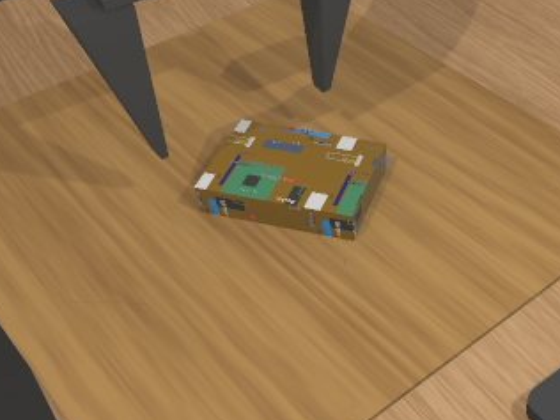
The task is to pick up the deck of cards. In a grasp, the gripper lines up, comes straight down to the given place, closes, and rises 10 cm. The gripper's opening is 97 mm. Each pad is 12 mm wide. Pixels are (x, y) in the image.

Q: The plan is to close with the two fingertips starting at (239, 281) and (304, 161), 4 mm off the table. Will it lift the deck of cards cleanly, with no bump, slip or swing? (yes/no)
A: no
